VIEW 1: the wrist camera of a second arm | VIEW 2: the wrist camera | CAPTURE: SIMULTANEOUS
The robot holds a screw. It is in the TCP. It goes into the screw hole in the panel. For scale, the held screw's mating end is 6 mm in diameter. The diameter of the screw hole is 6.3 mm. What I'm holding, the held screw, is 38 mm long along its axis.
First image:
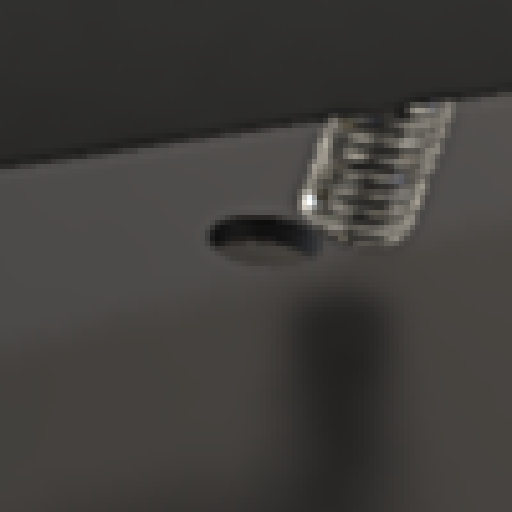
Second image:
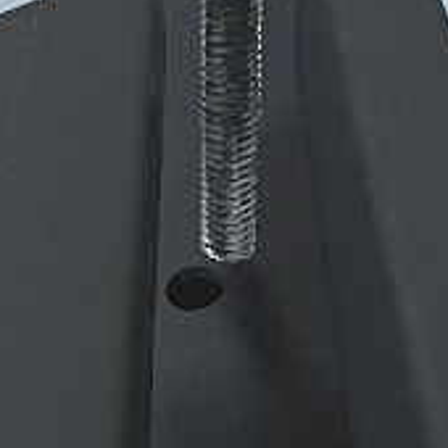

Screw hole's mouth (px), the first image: [264, 240]
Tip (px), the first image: [353, 219]
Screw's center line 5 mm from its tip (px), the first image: [381, 141]
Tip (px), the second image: [228, 246]
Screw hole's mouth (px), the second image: [194, 287]
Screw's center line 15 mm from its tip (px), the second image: [230, 126]
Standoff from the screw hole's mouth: 2.8 mm
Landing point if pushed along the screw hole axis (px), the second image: [232, 266]
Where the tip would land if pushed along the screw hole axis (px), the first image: [346, 264]
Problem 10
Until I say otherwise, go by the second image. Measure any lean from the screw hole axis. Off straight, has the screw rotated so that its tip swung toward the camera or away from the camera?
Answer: Toward the camera
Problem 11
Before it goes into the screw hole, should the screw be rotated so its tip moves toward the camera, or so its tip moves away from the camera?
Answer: It should be rotated so its tip moves away from the camera.
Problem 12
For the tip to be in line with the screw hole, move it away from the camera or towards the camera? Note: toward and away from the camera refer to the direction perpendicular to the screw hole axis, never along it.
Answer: Towards
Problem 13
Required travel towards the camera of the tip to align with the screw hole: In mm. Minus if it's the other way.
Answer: 2.0
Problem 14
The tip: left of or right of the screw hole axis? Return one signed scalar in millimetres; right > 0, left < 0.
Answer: 4.4
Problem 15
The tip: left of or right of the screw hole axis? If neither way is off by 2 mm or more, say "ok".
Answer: Right
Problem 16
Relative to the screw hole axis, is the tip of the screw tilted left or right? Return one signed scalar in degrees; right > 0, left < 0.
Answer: -9
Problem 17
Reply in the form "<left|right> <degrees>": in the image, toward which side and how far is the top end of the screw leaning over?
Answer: right 9
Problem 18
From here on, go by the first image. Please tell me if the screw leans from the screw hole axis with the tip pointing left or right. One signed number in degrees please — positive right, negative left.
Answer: -8
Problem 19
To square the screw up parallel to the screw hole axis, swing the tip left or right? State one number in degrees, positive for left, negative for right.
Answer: -8
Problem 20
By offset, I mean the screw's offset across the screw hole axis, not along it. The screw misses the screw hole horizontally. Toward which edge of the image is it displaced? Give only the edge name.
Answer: right
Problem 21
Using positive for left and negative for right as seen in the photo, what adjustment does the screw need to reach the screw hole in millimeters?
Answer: +4.5 mm
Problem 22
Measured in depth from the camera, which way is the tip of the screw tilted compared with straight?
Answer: Away from the camera
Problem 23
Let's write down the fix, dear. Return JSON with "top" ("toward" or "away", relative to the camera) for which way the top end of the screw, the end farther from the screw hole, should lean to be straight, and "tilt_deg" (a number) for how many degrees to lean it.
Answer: {"top": "away", "tilt_deg": 5}
